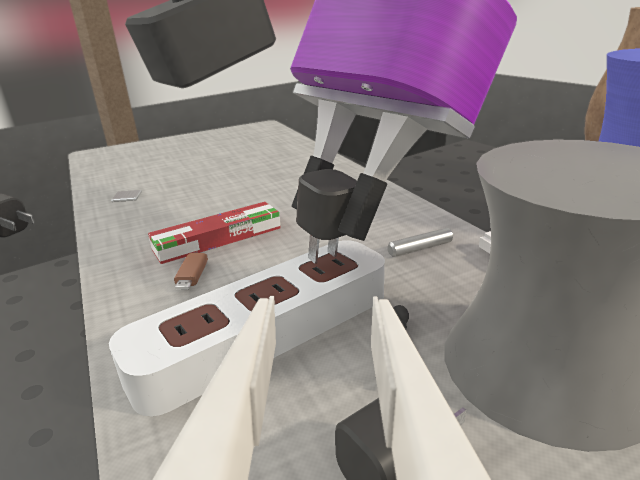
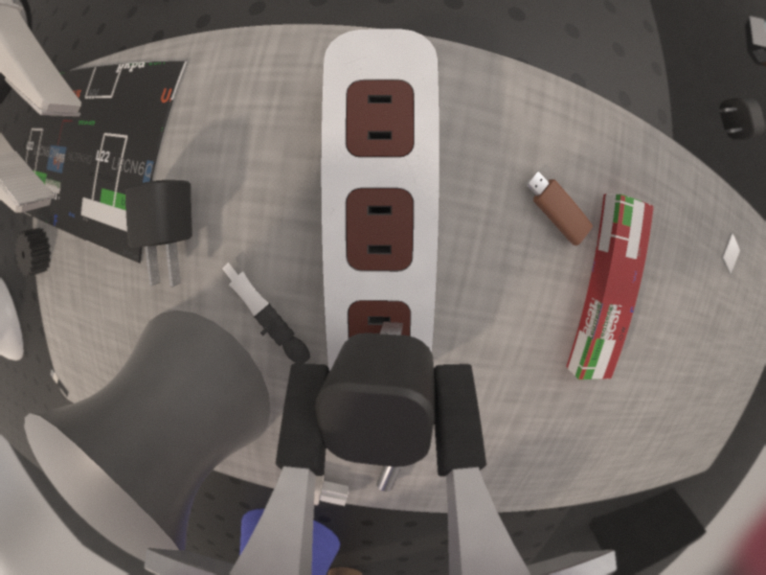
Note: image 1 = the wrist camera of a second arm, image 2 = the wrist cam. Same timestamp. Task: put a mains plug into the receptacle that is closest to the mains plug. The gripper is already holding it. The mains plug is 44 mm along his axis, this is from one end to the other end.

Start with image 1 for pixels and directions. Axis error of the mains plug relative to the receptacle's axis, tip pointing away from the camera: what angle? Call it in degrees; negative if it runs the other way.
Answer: 3
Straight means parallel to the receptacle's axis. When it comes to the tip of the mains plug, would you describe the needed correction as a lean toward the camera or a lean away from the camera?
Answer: Toward
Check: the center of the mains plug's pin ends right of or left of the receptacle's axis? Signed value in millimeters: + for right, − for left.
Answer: -3
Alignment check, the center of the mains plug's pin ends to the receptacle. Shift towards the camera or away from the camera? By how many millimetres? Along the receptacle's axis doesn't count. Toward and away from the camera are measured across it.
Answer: towards, 4 mm
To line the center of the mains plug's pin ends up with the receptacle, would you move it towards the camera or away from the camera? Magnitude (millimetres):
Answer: towards, 4 mm
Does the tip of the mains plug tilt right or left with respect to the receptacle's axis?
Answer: left
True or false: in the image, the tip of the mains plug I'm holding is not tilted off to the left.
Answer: False
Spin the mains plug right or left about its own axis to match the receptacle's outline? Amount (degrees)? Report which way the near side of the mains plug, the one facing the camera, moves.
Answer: 0 degrees
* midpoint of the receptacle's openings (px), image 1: [328, 266]
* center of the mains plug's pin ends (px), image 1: [322, 257]
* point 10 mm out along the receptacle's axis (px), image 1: [327, 249]
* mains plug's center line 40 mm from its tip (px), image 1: [329, 188]
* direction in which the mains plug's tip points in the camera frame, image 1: [-0.08, 0.86, 0.51]
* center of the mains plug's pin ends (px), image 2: [392, 340]
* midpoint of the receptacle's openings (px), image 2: [379, 337]
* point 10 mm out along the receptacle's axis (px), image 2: [378, 349]
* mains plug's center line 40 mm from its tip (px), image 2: [375, 420]
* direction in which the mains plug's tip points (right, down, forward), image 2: [0.14, -0.34, 0.93]
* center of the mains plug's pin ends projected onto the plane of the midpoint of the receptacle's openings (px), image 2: [392, 337]
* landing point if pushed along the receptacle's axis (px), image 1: [322, 262]
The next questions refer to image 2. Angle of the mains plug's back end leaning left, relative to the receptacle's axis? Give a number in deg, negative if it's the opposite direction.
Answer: 6
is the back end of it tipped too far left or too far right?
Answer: left
